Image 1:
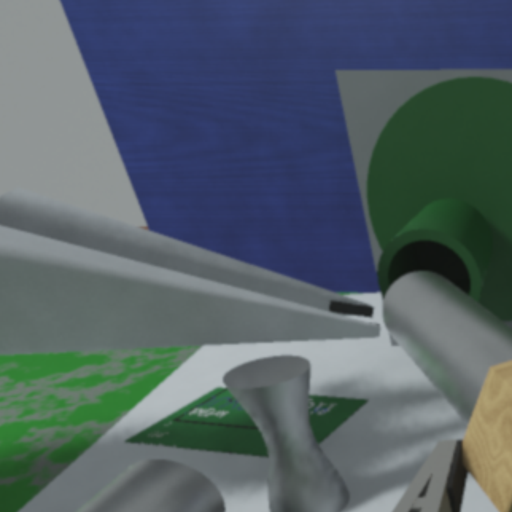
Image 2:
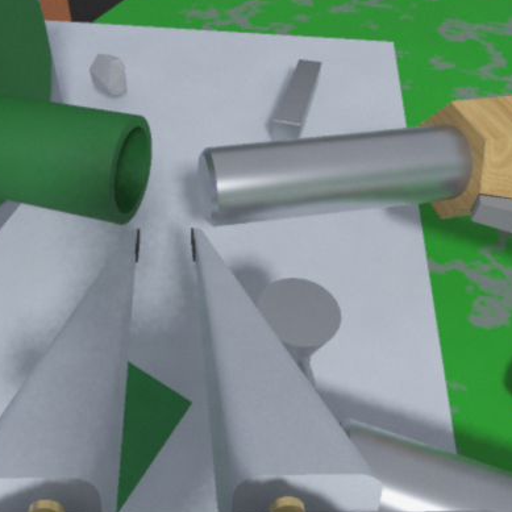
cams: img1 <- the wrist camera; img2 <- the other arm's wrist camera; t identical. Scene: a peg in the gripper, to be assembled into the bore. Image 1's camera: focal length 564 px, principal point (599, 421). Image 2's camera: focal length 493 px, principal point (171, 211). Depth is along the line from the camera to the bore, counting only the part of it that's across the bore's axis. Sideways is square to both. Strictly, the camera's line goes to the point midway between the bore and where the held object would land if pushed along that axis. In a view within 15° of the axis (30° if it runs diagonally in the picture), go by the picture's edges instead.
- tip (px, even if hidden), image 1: (421, 309)
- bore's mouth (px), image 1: (429, 281)
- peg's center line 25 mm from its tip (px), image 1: (443, 330)
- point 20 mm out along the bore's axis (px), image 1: (421, 295)
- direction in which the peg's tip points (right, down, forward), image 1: [-0.55, -0.44, 0.71]
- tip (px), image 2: (204, 187)
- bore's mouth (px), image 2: (132, 170)
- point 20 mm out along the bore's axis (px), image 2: (180, 179)
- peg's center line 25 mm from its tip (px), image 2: (267, 181)
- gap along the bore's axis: 0.0291 m
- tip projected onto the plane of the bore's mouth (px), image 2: (134, 174)
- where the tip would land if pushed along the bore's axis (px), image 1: (432, 287)
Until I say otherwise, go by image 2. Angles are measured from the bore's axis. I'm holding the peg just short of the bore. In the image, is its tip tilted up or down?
Down
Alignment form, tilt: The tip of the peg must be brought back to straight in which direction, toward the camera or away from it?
The tip must be brought back 23° away from the camera.
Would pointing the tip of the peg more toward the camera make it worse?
Yes
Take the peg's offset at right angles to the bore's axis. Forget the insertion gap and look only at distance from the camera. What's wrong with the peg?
Too far from the camera.
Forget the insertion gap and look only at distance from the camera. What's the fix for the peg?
Move it toward the camera.
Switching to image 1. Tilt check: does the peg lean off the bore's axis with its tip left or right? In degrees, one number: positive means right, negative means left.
-24
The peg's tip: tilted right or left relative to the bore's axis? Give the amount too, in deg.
24° left
